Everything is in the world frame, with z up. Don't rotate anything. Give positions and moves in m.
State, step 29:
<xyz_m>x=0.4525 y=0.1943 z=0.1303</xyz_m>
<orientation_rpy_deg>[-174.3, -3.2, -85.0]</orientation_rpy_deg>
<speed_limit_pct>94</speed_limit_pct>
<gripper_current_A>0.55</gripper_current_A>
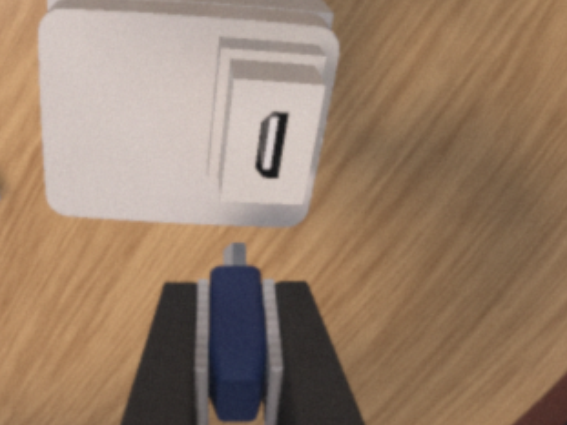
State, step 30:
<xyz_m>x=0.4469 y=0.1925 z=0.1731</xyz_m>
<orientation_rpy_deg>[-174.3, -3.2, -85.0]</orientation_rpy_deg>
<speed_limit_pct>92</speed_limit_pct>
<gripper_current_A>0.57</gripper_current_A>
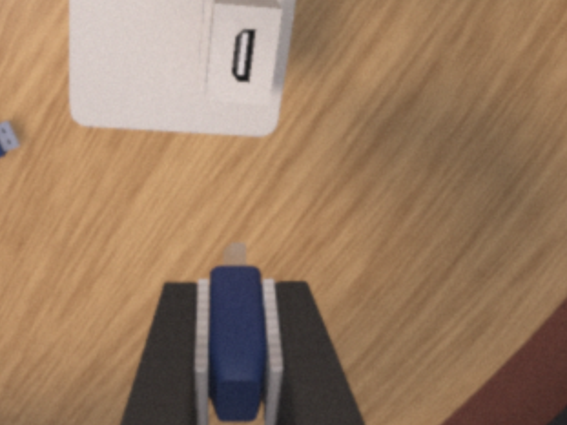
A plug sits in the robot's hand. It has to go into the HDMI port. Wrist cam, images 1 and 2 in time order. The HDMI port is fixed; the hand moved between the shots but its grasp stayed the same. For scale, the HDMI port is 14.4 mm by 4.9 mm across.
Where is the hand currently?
x=0.4469 y=0.1925 z=0.1731
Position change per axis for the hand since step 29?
x=-0.0056 y=-0.0018 z=0.0428
